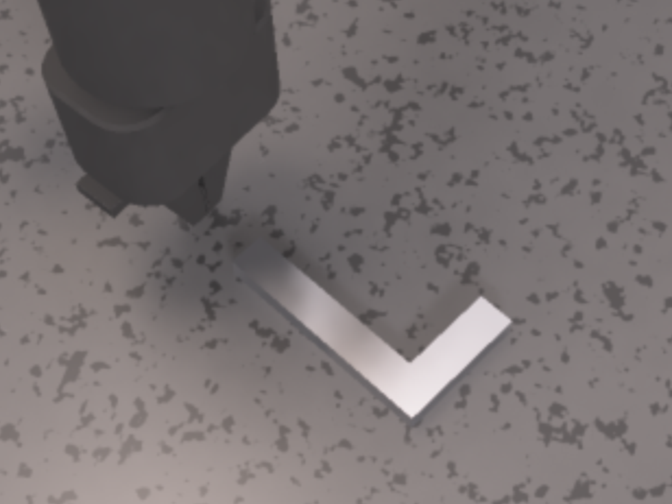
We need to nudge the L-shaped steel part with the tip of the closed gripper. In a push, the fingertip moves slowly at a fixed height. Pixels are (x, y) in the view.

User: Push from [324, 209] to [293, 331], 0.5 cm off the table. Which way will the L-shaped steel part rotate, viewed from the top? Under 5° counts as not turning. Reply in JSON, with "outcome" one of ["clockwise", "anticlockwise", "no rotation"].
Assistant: {"outcome": "anticlockwise"}
